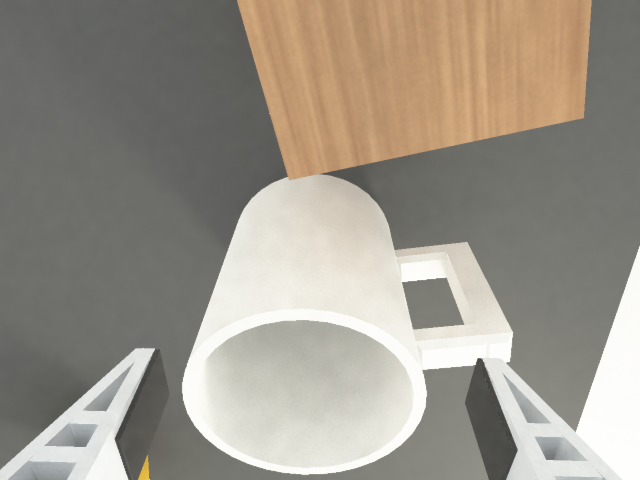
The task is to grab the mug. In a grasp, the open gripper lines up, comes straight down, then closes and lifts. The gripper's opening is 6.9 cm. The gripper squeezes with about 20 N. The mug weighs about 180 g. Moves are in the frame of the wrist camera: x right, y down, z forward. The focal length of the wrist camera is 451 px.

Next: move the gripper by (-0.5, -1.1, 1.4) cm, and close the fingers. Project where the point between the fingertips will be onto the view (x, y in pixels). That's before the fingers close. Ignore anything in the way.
(298, 318)

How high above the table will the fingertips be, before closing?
8.1 cm

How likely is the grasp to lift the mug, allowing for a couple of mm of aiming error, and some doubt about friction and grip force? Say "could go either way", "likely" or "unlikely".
could go either way

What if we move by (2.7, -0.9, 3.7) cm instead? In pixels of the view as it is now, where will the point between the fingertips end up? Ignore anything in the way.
(405, 310)

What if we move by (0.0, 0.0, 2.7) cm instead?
(318, 347)
